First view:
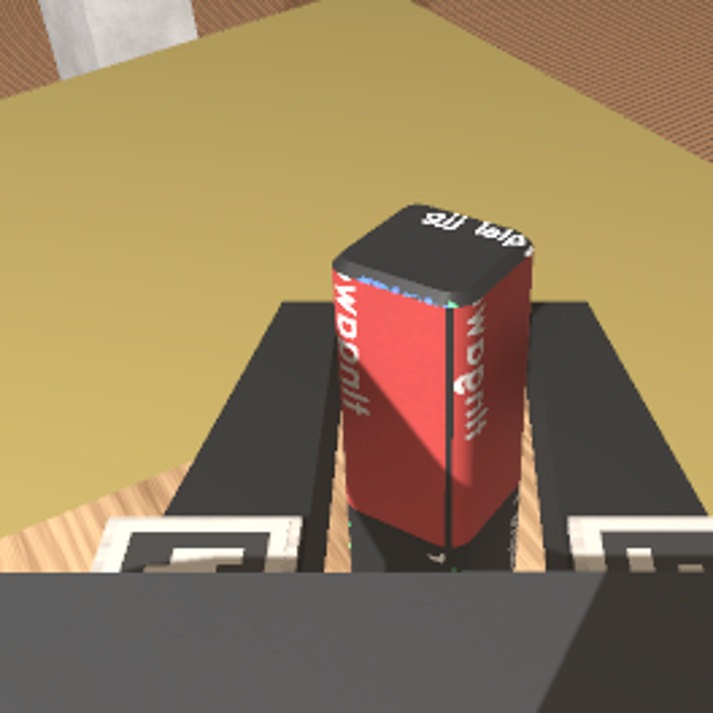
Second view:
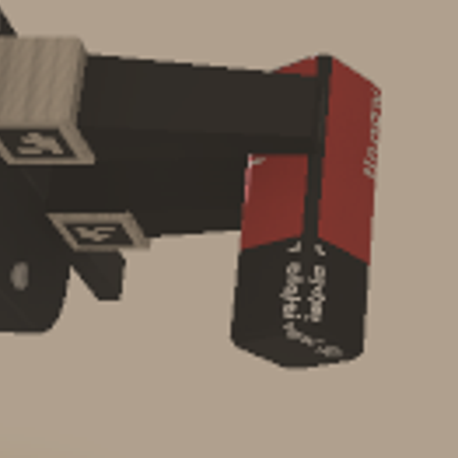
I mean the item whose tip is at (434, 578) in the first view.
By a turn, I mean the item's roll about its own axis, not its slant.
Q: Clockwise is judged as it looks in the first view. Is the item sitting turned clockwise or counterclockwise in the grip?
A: Clockwise

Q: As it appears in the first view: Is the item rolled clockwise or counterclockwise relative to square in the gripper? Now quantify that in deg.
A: 32° clockwise

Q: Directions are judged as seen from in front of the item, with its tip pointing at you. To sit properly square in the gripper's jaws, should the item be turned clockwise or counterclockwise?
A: Clockwise
